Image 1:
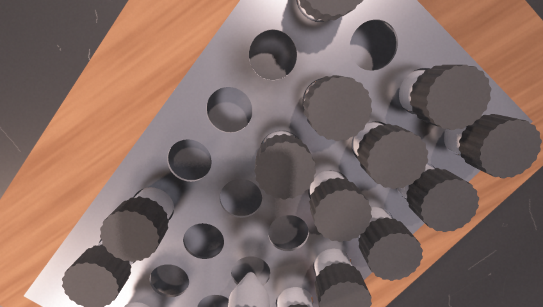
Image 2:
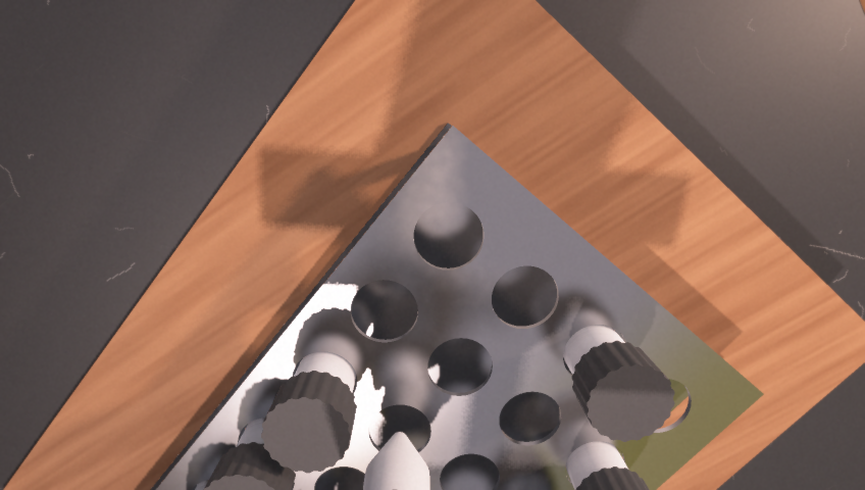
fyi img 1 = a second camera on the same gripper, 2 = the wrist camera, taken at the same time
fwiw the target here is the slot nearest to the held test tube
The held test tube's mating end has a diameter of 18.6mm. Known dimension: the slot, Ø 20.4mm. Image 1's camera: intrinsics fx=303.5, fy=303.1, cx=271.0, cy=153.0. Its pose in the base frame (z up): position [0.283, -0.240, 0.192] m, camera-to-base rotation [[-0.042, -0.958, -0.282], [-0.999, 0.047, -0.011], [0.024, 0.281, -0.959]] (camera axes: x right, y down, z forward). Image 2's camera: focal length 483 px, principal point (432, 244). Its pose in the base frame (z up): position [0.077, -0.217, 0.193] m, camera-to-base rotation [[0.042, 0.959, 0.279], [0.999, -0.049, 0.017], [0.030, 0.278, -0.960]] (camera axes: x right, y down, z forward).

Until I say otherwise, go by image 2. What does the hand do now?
It's lined up and straight, so slide it straight in.
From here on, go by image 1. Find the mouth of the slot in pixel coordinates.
(250, 273)
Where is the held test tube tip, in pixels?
(250, 276)
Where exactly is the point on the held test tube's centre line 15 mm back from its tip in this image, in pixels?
(249, 297)
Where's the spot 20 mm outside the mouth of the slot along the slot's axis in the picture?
(249, 302)
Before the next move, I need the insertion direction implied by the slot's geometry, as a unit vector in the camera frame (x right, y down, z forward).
[-0.02, -0.28, 0.96]
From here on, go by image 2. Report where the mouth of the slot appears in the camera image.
(400, 431)
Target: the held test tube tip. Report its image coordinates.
(399, 438)
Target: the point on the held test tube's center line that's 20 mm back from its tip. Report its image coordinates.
(396, 485)
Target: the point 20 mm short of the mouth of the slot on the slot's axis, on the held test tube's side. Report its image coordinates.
(397, 477)
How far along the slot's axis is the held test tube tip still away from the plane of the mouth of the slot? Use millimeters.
2.6 mm
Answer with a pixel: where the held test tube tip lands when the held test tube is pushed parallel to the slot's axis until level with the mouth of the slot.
(399, 432)
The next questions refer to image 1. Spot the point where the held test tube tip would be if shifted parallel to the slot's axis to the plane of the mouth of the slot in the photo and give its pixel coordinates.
(250, 272)
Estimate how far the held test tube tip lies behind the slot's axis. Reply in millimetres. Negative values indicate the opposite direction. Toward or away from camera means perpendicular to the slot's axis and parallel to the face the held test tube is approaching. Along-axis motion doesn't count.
-0.4
